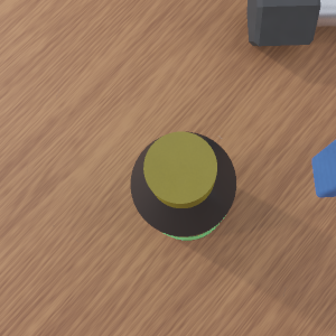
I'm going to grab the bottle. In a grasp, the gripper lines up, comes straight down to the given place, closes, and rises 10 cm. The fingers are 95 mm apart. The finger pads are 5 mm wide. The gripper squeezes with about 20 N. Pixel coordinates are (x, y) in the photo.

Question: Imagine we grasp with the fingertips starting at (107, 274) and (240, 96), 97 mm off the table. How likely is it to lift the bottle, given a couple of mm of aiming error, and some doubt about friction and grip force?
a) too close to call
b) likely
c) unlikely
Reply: b
